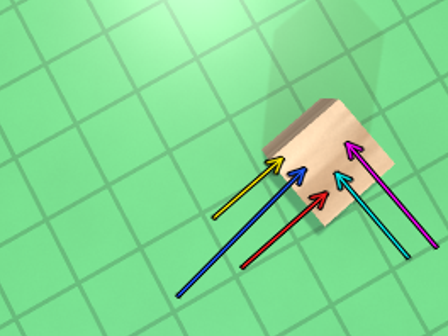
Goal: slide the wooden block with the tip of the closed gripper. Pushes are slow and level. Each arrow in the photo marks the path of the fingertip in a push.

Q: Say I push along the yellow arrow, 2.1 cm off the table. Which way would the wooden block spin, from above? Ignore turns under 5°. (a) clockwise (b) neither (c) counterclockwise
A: a
